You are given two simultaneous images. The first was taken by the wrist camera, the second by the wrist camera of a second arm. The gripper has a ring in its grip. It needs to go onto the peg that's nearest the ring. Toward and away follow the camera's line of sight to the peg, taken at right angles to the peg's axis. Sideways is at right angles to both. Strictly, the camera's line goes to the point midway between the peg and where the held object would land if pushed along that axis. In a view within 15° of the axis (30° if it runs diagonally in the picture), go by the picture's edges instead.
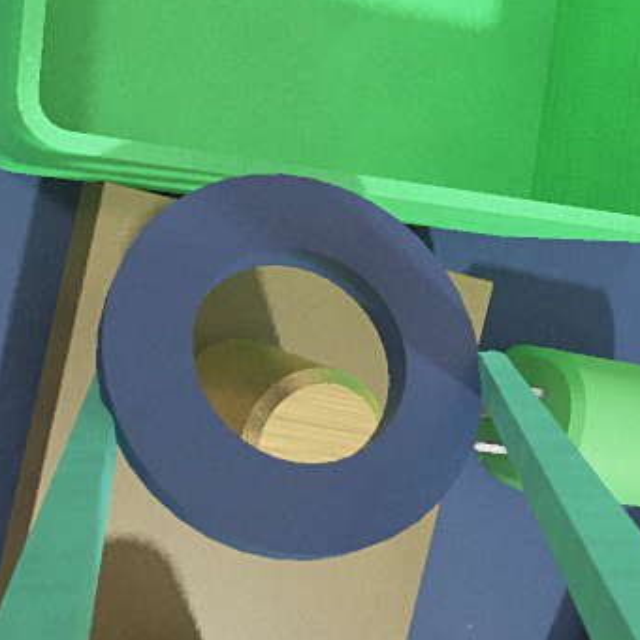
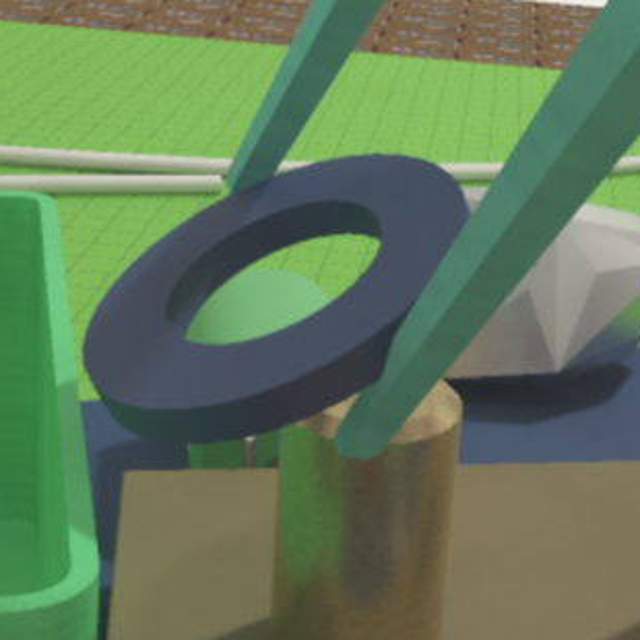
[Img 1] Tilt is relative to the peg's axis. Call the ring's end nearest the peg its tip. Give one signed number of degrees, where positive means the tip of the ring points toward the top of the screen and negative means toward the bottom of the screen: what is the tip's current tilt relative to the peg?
-23
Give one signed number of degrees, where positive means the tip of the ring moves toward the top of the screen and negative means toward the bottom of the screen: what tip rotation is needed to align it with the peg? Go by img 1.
23
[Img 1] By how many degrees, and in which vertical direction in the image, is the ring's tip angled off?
23° down
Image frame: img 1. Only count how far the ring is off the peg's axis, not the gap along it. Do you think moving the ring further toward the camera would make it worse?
Yes
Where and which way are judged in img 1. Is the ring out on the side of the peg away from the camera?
No
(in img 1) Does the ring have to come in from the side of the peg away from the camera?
No
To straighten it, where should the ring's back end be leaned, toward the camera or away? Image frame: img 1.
It should be leaned away from the camera.
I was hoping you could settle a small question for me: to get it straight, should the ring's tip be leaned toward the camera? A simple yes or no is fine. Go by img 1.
Yes
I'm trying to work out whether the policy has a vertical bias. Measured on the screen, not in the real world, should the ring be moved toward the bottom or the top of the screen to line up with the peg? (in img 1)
Bottom
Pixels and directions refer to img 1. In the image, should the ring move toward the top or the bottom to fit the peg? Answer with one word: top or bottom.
bottom
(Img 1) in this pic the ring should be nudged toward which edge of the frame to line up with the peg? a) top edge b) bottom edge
b
